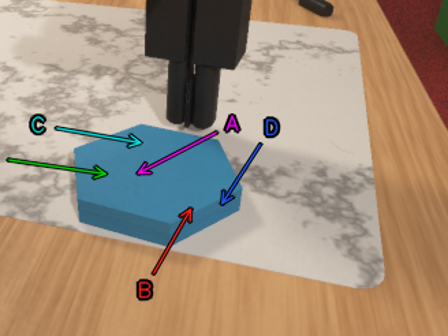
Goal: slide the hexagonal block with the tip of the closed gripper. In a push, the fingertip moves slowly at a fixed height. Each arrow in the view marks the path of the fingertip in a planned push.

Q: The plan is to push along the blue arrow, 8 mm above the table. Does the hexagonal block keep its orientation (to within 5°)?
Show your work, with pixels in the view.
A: The push goes from (260, 144) to (222, 203).
In the view, it goes mostly down.
The center of mass is at (153, 178).
The push's line passes right of the center of mass.
Pushing down, right of the center of mass, turns it clockwise.
Answer: No.
